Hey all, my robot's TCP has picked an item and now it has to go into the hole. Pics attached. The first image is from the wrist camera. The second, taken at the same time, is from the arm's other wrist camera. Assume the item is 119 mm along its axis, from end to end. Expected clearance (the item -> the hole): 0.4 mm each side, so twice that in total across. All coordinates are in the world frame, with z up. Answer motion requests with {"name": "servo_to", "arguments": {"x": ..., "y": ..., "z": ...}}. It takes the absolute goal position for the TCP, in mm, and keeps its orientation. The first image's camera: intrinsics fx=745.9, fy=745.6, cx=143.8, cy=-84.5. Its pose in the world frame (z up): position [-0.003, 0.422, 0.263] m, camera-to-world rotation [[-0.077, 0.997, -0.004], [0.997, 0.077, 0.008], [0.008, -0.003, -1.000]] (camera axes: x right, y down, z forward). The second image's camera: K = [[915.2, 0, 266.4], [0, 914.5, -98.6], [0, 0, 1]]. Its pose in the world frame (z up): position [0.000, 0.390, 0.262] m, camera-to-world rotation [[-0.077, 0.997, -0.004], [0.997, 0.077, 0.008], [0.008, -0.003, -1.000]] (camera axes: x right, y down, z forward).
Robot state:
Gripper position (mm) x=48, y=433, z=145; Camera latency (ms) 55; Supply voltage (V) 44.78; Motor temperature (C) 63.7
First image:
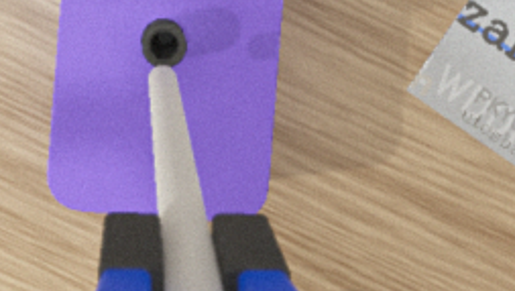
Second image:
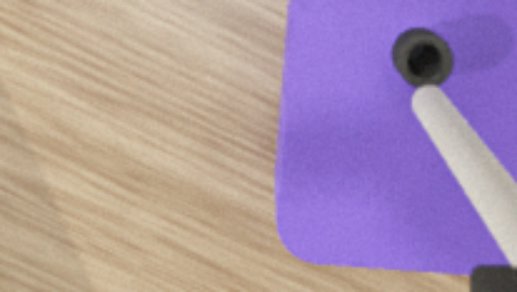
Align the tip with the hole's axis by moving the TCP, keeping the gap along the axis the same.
{"name": "servo_to", "arguments": {"x": 40, "y": 433, "z": 145}}
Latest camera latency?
55 ms
